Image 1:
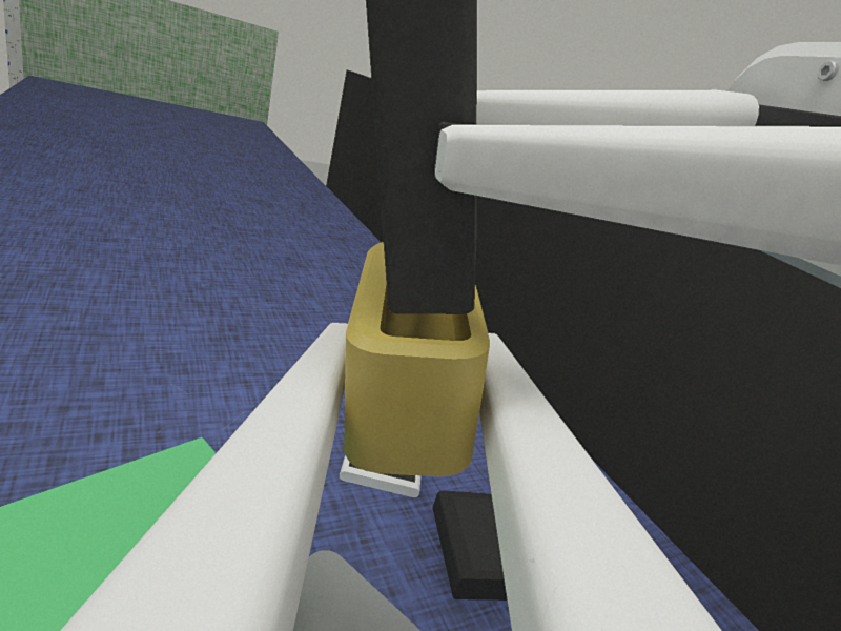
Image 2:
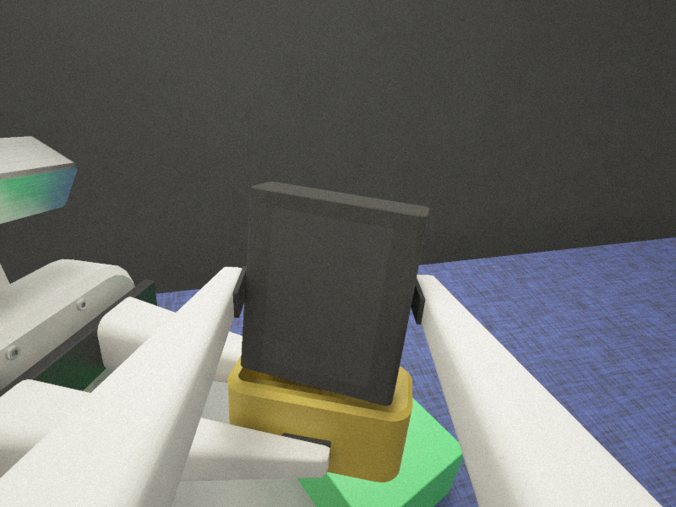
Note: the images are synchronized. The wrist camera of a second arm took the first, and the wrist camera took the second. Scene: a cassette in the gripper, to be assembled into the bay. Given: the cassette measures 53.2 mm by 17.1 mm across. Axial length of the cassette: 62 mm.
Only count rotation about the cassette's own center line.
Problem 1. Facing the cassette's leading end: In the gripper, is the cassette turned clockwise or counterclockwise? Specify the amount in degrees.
Counterclockwise, 17°
